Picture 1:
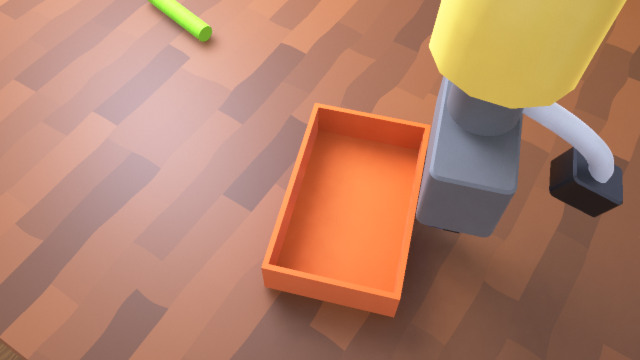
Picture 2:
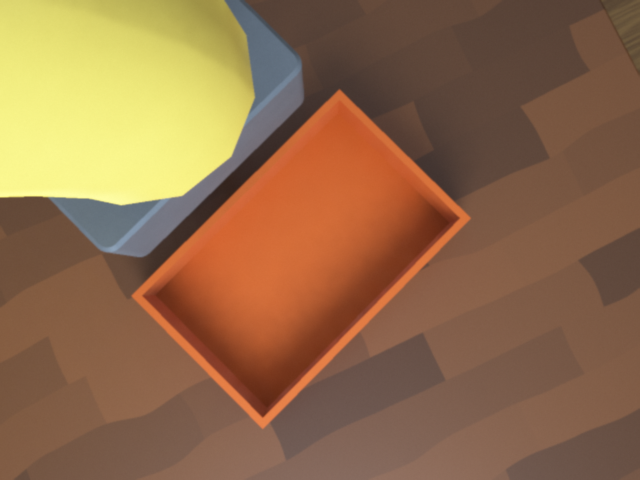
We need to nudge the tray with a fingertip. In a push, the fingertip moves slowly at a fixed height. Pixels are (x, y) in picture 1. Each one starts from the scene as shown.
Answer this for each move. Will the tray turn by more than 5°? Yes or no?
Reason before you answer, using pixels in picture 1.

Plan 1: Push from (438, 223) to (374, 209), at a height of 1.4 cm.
Center of mass: (351, 206)
The line of the push goes through the center of mass.
That leaves almost no lever to turn it.
Answer: No

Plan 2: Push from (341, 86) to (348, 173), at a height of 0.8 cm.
Center of mass: (351, 206)
The line of the push goes through the center of mass.
That leaves almost no lever to turn it.
Answer: No

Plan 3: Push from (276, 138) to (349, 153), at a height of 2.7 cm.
Center of mass: (351, 206)
Looking along the push, its line passes 3.9 cm left of the center of mass.
Pushing on the left turns it clockwise.
Answer: Yes

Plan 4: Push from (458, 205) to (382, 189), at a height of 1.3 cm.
Center of mass: (351, 206)
Looking along the push, its line passes 2.0 cm right of the center of mass.
Pushing on the right turns it counterclockwise.
Answer: Yes

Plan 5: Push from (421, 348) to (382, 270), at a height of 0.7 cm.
Center of mass: (351, 206)
Looking along the push, its line passes 0.1 cm right of the center of mass.
The fingertip meets that side 54° from head-on, so it slides along it, and the force ends up left of the center of mass.
That turns it clockwise.
Answer: Yes
